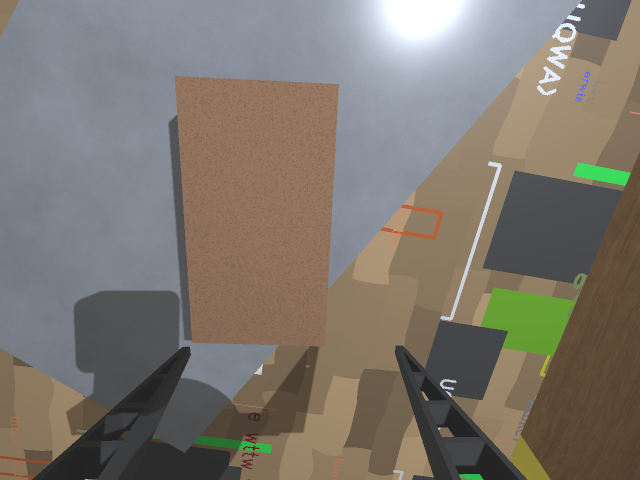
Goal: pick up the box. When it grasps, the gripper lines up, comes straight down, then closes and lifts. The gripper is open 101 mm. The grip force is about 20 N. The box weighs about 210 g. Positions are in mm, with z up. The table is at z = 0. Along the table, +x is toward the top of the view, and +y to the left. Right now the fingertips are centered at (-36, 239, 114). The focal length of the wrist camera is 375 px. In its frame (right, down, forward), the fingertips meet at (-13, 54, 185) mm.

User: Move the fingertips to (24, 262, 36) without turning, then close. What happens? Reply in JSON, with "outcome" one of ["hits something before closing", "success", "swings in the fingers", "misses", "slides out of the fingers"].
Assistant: {"outcome": "success"}

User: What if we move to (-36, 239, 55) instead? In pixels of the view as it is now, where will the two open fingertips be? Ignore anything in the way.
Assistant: (219, 297) and (376, 296)

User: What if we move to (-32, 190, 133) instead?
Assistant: (286, 365) and (513, 363)
